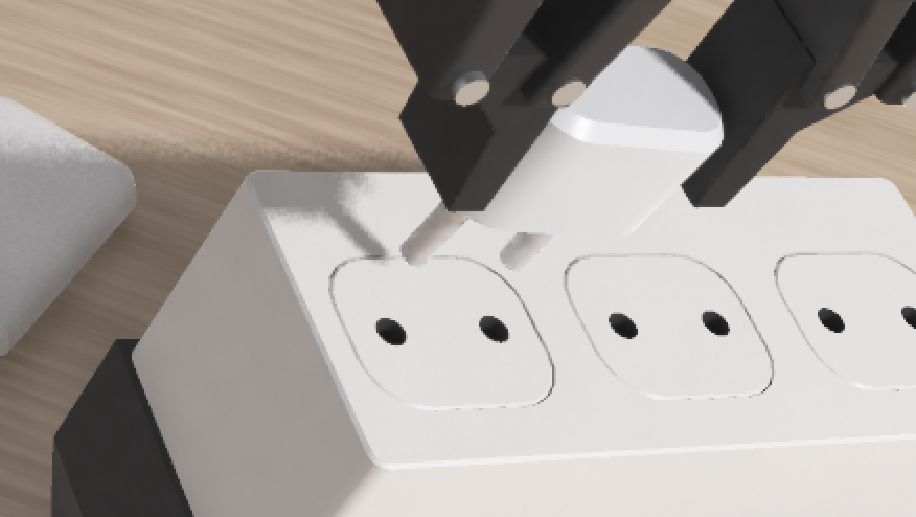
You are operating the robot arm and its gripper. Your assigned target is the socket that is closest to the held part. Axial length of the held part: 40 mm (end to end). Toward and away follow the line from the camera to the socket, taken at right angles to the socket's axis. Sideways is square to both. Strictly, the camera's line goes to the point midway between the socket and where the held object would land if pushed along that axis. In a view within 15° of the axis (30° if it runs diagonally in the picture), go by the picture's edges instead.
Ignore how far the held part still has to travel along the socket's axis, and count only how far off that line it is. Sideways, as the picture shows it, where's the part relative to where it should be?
Too far left

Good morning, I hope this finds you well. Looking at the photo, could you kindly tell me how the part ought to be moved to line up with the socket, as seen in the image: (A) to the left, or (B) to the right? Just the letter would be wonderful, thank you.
B

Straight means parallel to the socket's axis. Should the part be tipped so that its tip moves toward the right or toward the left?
Its tip should move toward the right.

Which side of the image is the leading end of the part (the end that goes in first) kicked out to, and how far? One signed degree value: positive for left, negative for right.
5°

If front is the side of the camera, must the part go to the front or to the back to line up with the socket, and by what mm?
To the back, 4.6 mm.
